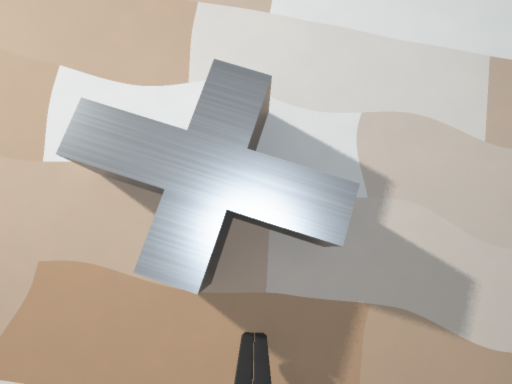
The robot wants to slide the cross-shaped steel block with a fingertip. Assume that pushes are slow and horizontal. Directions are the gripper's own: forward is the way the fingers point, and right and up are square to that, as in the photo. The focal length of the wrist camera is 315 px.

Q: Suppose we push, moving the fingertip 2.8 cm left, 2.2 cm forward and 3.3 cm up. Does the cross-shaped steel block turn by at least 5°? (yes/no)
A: yes
